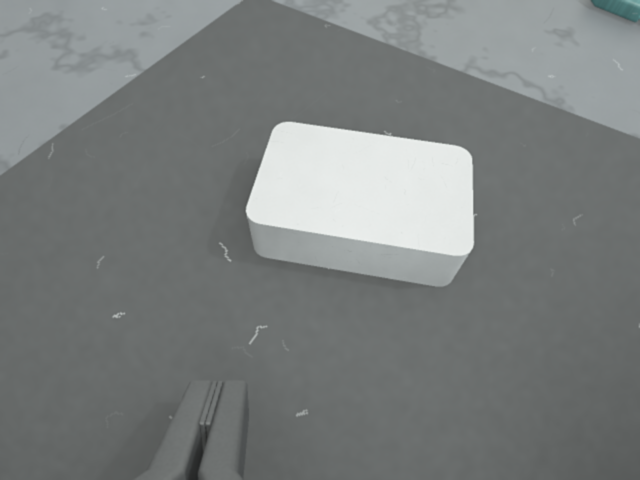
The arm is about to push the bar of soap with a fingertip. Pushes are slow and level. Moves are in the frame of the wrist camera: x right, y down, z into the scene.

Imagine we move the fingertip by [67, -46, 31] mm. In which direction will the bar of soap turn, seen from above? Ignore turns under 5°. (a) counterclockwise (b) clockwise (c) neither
a
